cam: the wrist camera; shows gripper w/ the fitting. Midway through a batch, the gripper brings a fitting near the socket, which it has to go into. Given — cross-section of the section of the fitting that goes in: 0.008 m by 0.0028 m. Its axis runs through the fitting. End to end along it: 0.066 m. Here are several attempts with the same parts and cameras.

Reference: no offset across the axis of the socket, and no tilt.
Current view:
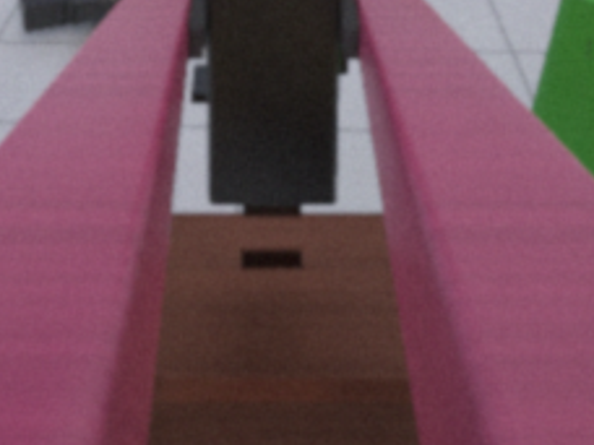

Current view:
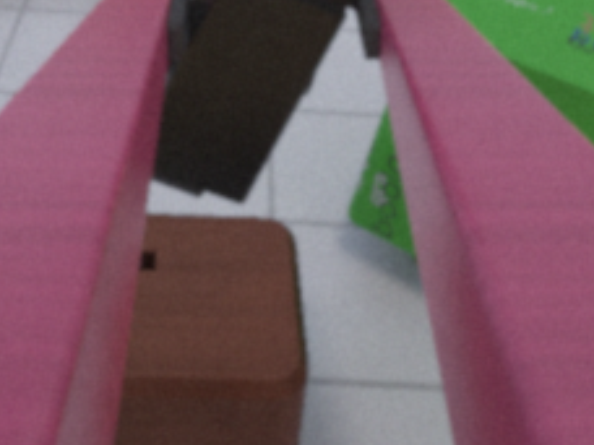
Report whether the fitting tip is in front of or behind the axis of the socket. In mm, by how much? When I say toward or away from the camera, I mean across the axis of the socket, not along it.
in front, 8.5 mm
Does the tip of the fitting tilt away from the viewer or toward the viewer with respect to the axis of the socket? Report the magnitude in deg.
away, 1°
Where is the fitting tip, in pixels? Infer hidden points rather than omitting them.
(174, 181)
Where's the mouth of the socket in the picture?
(128, 259)
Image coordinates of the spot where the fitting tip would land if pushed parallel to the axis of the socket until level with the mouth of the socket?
(166, 309)
